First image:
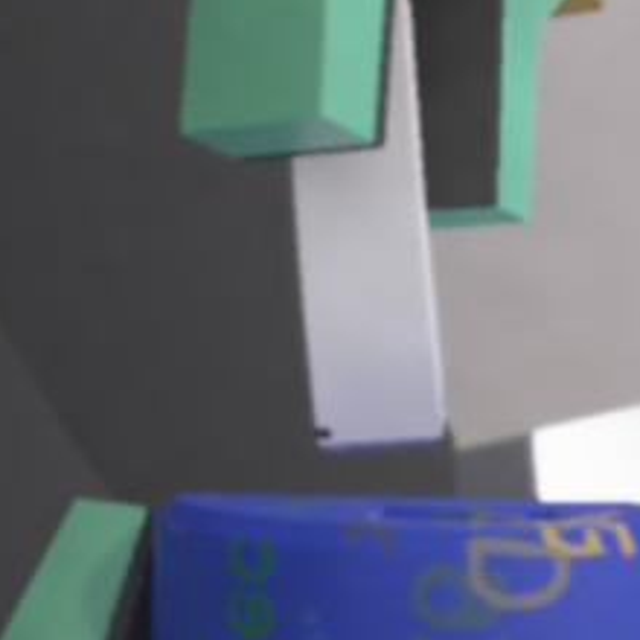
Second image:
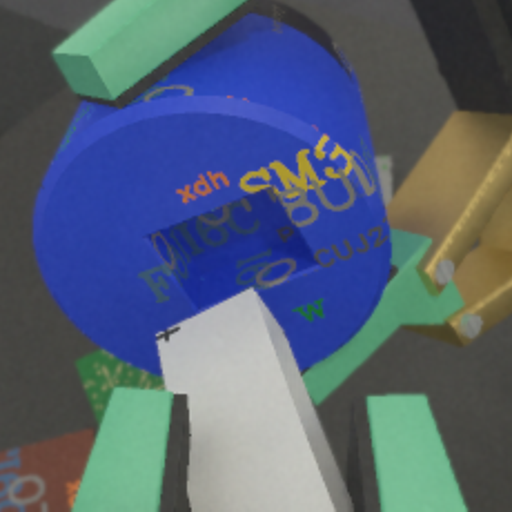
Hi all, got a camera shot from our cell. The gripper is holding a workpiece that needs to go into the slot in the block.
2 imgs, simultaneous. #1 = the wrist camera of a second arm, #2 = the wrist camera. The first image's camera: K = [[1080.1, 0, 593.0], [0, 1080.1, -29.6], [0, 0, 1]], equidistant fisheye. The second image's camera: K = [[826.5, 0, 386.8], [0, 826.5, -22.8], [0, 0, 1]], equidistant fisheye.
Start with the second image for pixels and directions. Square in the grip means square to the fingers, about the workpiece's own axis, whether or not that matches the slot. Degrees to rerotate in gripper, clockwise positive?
+26.7°

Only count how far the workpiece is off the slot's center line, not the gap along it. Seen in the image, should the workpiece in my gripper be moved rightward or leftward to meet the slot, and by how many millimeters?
Rightward, 1 mm

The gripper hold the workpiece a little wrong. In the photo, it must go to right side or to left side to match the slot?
Right side

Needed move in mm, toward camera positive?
9 mm

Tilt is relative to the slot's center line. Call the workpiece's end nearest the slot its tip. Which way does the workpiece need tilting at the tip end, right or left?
Right

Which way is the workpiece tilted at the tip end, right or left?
Left
